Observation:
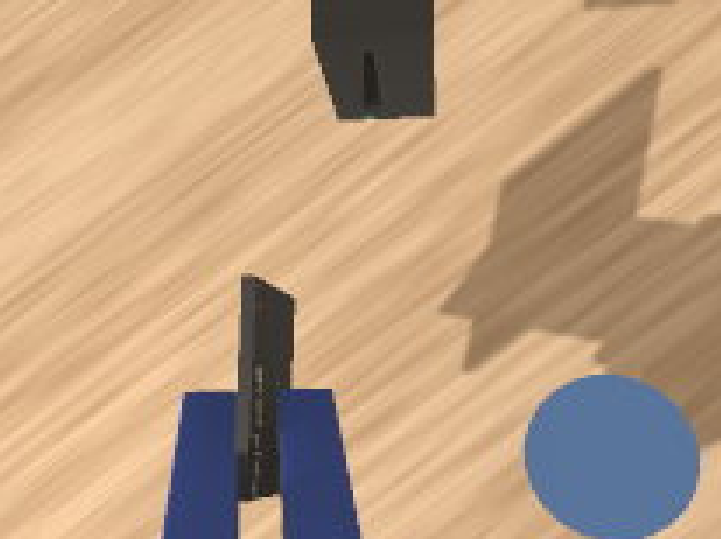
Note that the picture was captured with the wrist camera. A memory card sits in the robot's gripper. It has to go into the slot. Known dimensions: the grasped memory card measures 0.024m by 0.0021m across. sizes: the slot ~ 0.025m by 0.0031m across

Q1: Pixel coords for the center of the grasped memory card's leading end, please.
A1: [270, 286]
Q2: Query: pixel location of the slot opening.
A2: [368, 83]
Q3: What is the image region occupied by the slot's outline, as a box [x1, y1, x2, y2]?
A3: [350, 52, 383, 109]
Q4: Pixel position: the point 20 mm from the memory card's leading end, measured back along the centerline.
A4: [265, 417]
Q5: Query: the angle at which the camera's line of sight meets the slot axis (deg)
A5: 71.2
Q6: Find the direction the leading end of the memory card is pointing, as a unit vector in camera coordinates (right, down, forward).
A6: [0.04, -0.99, 0.10]
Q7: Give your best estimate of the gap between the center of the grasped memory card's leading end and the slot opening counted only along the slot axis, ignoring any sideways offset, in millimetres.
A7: 29
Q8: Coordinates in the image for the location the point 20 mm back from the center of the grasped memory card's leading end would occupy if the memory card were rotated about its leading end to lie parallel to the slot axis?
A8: [270, 417]
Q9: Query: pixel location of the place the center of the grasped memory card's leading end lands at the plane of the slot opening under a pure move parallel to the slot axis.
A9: [271, 102]
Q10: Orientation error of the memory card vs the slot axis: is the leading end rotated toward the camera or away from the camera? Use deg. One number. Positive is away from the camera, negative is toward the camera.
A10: +0.3
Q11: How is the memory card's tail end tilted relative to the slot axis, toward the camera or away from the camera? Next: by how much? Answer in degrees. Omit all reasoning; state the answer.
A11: 0.3° toward
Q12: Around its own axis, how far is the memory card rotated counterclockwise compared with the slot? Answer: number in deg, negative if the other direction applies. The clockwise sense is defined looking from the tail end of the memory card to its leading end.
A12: +5.5
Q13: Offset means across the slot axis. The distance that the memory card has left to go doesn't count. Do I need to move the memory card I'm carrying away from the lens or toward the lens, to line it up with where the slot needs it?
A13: I need to move it toward the lens.
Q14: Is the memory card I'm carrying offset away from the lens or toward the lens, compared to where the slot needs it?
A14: It's offset away from the lens.
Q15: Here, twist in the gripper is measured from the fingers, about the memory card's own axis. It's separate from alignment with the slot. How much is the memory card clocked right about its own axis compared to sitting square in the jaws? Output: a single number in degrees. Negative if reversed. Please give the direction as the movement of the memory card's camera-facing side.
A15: -15.5
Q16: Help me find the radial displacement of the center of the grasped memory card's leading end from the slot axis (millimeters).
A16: 17
